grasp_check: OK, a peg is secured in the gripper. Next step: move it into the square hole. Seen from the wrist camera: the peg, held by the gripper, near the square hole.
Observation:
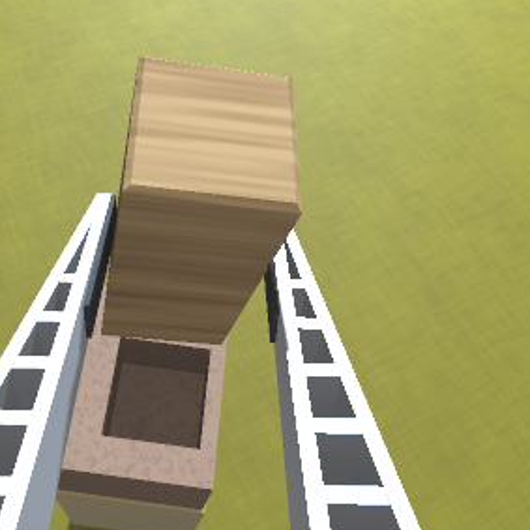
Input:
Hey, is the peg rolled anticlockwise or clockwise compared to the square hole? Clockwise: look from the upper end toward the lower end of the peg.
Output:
anticlockwise
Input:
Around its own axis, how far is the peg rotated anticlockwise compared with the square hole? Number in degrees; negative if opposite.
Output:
5
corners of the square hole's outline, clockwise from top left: (120, 336), (210, 349), (200, 449), (101, 435)
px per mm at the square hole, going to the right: 3.0
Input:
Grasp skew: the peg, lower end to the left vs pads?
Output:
yes
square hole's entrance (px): (158, 390)
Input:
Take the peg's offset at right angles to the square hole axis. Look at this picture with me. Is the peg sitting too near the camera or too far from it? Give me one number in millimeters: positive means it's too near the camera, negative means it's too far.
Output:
-7.7 mm
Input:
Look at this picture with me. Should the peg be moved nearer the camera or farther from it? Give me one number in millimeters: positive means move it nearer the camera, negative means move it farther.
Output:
+7.7 mm
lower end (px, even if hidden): (165, 284)
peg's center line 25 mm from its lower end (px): (179, 241)
